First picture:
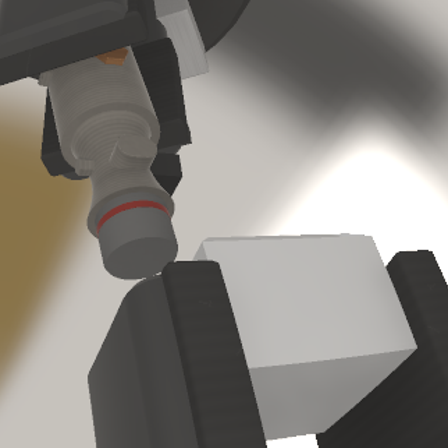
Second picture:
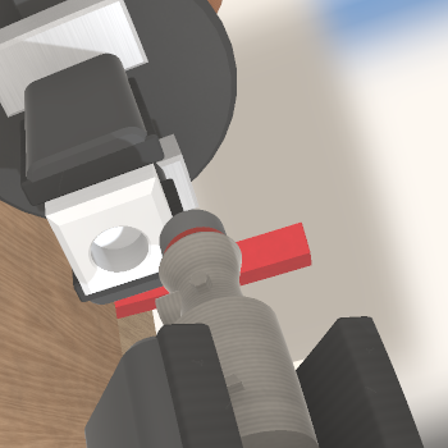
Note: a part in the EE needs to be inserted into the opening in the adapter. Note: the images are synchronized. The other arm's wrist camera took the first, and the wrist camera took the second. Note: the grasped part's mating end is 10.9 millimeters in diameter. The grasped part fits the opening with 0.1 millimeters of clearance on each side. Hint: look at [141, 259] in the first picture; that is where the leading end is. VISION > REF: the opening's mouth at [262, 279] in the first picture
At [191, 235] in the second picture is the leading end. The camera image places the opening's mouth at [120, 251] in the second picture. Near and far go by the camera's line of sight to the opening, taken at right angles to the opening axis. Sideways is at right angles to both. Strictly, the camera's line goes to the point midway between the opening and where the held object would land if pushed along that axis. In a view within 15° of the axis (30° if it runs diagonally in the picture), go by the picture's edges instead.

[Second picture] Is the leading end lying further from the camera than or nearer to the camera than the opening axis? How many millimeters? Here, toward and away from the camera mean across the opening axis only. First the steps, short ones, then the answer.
The second picture: leading end at [191, 235], opening at [120, 251]
The first picture: leading end at [141, 259], opening at [262, 279]
Let g be the gap along the axis, d the offset away from the second picture's camera, and s the offset to the right in the second picture
s ≈ 12.8 mm
In the second picture it looks -0.3 mm out along the axis: 0.65 g + 0.76 d - 0.06 s = -0.3
In the first picture it looks 8.2 mm out along the axis: 0.88 g - 0.22 d - 0.42 s = 8.2
Solving: g = 12.8 mm, d = -10.4 mm
So: 10.4 mm nearer
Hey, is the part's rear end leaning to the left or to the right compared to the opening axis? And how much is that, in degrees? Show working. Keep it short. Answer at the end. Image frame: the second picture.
Leading end at [191, 235]
30 mm back along its center line: [232, 381]
If it were straight, that would be at [233, 383]
The difference has a component of 1.4 px to the left
At about 7.71 px/mm, that's 1.4 / 7.71 = 0.2 mm
Its rear end leans asin(0.2 / 30) = 0° that way
So: 0°
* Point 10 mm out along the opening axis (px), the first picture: [240, 212]
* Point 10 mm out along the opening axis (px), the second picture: [126, 288]
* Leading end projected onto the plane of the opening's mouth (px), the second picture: [176, 190]
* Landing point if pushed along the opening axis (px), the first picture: [159, 341]
